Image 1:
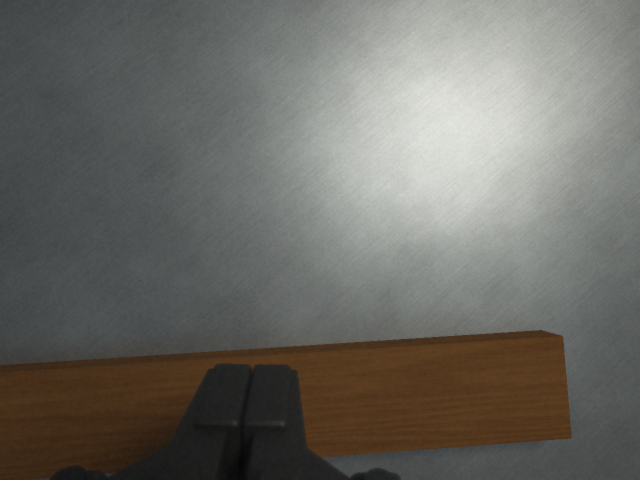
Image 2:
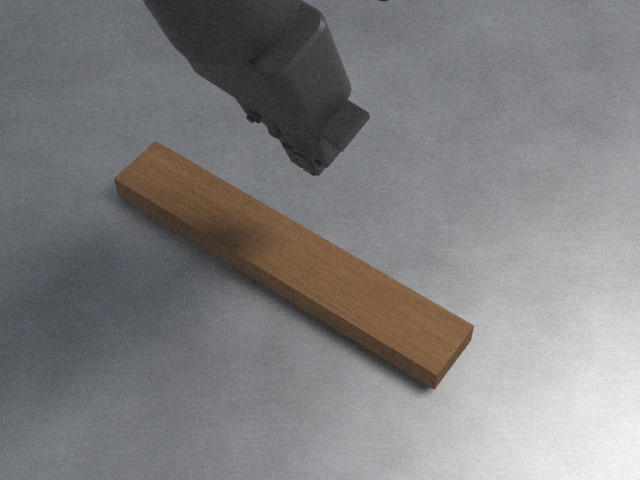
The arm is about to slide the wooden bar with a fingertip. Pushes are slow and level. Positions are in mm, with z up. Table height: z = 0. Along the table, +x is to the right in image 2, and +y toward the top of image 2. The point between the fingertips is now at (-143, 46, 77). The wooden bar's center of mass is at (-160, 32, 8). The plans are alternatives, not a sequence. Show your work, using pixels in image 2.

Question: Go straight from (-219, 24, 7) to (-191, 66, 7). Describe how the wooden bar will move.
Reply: Center of mass: (284, 255)
Path: (179, 268) to (233, 209)
Looking along the push, its line passes 45 mm left of the center of mass.
Pushing on the left turns it clockwise.
Answer: It slides, and turns clockwise by about 15° (seen from above).

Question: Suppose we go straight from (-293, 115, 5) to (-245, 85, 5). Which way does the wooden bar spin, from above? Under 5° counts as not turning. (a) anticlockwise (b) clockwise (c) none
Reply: Center of mass: (284, 255)
Path: (73, 151) to (144, 187)
Looking along the push, its line passes 1 mm left of the center of mass.
That leaves almost no lever to turn it.
Answer: c

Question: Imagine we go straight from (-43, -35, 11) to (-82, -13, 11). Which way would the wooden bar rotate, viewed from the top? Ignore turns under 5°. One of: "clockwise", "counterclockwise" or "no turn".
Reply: Center of mass: (284, 255)
Path: (507, 355) to (429, 319)
The line of the push goes through the center of mass.
That leaves almost no lever to turn it.
Answer: no turn

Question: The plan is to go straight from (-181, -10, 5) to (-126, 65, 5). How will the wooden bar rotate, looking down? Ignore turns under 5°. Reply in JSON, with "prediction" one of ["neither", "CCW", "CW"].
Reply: Center of mass: (284, 255)
Path: (245, 321) to (344, 212)
Looking along the push, its line passes 8 mm right of the center of mass.
Pushing on the right turns it counterclockwise.
Answer: {"prediction": "CCW"}

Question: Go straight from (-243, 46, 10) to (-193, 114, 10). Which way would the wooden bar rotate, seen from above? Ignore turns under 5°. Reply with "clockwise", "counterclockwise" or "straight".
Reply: Center of mass: (284, 255)
Path: (139, 235) to (233, 144)
Looking along the push, its line passes 75 mm left of the center of mass.
Pushing on the left turns it clockwise.
Answer: clockwise

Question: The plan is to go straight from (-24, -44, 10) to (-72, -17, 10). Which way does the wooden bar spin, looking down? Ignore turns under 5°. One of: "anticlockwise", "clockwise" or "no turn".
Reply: Center of mass: (284, 255)
Path: (544, 370) to (448, 327)
The line of the push goes through the center of mass.
That leaves almost no lever to turn it.
Answer: no turn

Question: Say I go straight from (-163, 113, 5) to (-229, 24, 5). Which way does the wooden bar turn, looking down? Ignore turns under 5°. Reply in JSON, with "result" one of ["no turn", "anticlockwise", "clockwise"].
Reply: Center of mass: (284, 255)
Path: (282, 150) to (163, 271)
Looking along the push, its line passes 51 mm right of the center of mass.
Pushing on the right turns it counterclockwise.
Answer: {"result": "anticlockwise"}

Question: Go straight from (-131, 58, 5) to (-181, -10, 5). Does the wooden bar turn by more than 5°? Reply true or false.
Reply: Center of mass: (284, 255)
Path: (335, 221) to (245, 321)
Looking along the push, its line passes 8 mm left of the center of mass.
Pushing on the left turns it clockwise.
Answer: true
